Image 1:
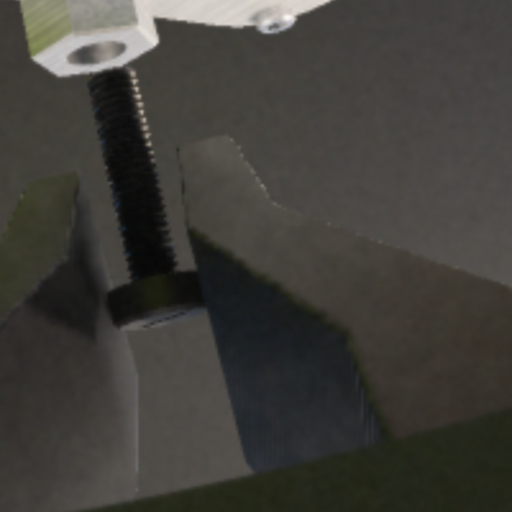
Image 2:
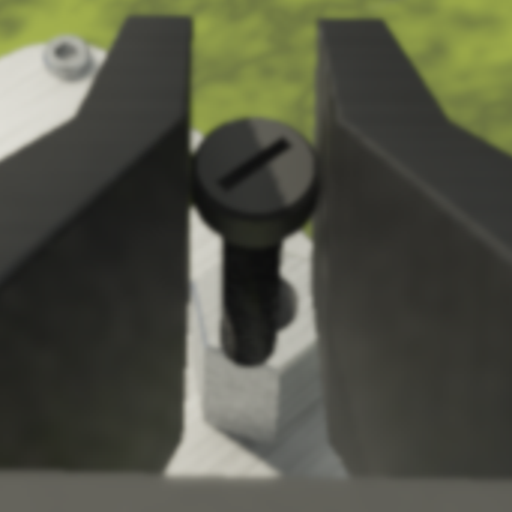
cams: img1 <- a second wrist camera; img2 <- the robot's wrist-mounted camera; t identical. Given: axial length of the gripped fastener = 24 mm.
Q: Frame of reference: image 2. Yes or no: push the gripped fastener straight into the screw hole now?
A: No. Shift the gripped fastener 1 mm right and 7 mm away from the camera. Then slide it straight in.
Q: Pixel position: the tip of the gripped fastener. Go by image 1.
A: [110, 75]
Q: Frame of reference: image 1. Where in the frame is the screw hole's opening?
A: [96, 53]
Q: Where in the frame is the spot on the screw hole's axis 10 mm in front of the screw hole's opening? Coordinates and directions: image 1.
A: [116, 144]
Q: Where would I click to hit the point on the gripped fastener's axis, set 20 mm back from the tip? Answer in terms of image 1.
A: [154, 273]
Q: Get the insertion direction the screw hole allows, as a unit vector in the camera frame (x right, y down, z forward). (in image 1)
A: [-0.20, -0.91, 0.35]
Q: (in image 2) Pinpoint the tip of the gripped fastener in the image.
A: [248, 342]
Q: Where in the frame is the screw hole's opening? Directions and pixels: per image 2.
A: [263, 302]
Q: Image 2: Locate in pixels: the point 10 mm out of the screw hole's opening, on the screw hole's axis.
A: [266, 237]
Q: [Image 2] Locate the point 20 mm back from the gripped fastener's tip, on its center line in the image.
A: [253, 200]
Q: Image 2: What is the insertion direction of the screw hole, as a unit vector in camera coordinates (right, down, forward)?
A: [0.00, 0.75, 0.66]
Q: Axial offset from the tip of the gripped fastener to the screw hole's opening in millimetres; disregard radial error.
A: 5 mm
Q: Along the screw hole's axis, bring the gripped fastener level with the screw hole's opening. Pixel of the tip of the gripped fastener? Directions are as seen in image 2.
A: [246, 374]
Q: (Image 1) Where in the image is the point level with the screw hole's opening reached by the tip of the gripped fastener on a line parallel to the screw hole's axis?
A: [100, 28]
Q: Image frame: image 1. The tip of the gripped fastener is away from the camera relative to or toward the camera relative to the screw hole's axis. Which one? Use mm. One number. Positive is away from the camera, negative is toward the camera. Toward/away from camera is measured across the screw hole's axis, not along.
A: -7
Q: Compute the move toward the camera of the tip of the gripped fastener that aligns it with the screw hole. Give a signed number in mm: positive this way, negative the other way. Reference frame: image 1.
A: -7
